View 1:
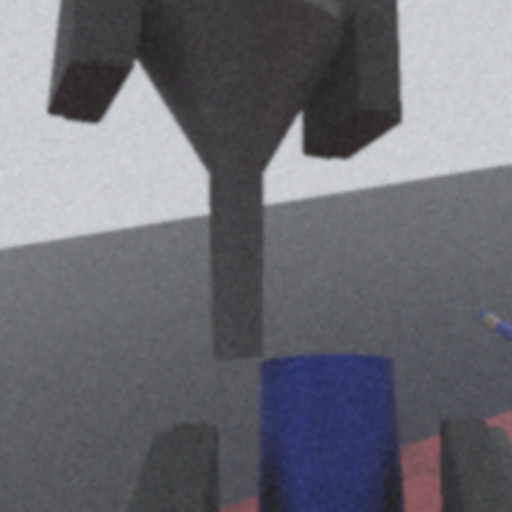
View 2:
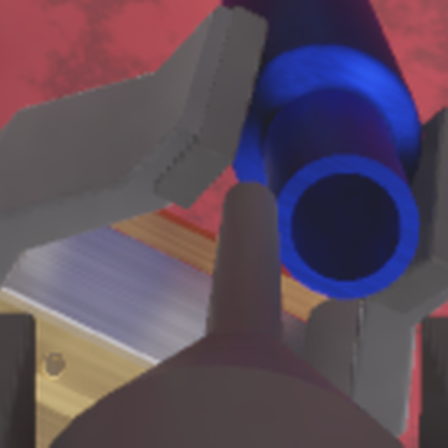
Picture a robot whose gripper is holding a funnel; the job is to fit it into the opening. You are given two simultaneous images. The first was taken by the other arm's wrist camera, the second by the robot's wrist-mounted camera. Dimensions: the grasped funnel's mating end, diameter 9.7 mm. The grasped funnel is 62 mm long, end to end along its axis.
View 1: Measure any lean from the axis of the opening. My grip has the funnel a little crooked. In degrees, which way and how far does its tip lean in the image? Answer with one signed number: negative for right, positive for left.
-2°
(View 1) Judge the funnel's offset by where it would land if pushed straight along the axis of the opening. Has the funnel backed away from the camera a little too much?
No
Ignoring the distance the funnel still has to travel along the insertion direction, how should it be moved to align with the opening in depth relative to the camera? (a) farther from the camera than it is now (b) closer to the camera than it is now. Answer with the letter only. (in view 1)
a
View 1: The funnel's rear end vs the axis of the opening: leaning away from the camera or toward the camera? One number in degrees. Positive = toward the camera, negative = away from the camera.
5
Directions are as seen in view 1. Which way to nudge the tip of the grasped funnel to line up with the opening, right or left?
right
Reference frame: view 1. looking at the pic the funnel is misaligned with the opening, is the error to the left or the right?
to the left
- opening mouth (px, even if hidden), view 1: [326, 362]
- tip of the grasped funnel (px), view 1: [237, 358]
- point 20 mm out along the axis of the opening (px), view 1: [322, 229]
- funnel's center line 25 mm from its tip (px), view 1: [236, 189]
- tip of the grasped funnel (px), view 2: [250, 206]
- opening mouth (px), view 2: [345, 227]
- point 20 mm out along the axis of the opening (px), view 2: [368, 323]
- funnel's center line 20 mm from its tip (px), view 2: [245, 310]
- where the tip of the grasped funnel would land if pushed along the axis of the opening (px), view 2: [249, 204]
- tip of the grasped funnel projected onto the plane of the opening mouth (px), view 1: [237, 361]
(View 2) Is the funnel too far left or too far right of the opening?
left
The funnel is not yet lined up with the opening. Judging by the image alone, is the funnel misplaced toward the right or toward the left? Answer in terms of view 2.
Toward the left
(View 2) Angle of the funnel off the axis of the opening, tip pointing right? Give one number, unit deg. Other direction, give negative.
5
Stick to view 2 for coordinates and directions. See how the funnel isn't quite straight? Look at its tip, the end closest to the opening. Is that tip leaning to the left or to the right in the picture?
Right
